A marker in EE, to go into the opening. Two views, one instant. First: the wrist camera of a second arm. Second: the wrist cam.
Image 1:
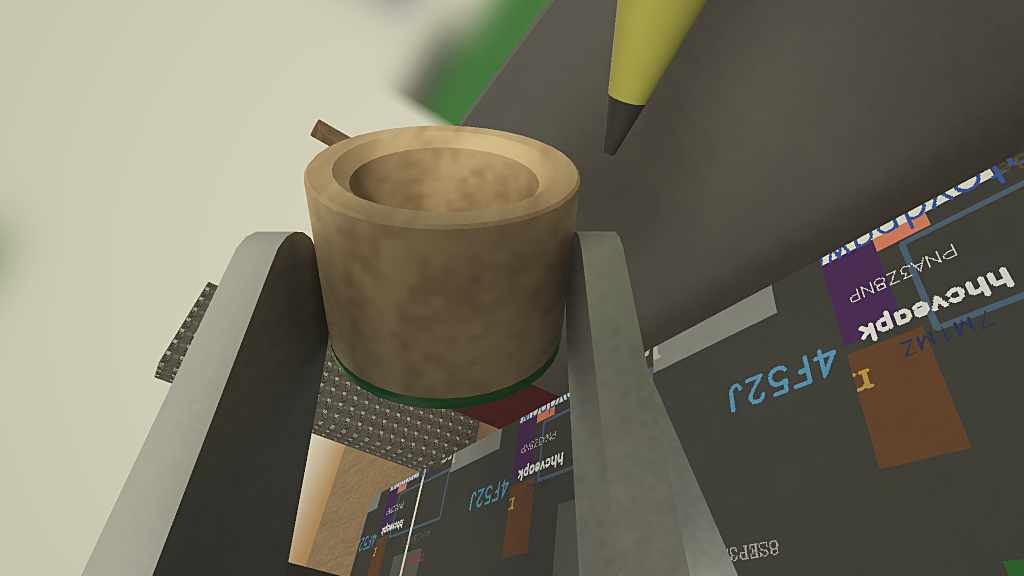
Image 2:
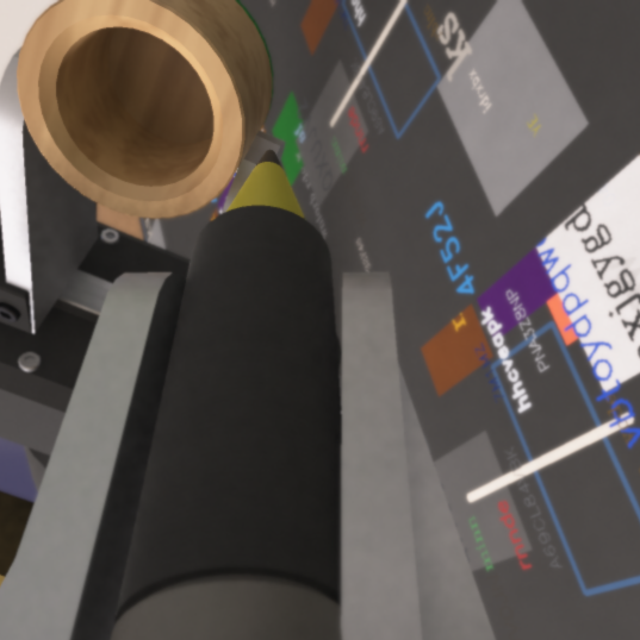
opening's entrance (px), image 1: [445, 165]
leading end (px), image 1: [608, 152]
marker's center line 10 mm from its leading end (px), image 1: [633, 80]
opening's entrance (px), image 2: [131, 115]
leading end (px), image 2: [270, 154]
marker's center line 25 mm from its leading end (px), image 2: [264, 239]
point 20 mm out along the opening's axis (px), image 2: [80, 160]
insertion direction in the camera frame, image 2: [0.05, -0.58, 0.81]
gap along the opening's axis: 1.5 mm
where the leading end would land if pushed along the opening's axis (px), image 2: [271, 151]
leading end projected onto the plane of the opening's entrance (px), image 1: [607, 162]
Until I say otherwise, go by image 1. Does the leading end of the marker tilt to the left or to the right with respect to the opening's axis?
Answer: left
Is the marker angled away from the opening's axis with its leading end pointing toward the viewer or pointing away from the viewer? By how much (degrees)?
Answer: 2° away
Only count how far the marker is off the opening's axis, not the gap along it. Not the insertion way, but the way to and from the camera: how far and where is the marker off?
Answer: 4.9 mm too far from the camera
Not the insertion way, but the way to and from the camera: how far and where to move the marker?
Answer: 4.9 mm closer to the camera
